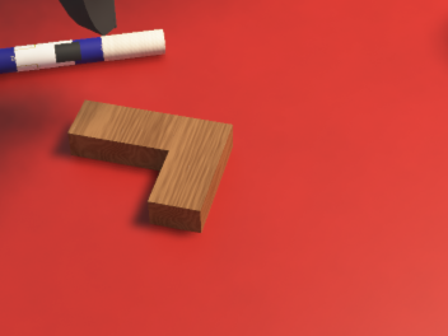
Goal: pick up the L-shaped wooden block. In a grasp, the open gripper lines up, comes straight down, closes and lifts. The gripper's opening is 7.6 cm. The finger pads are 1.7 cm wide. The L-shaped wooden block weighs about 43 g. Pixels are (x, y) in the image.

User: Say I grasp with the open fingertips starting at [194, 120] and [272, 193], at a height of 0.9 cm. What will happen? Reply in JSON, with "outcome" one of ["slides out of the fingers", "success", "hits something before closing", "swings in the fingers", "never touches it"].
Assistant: {"outcome": "slides out of the fingers"}
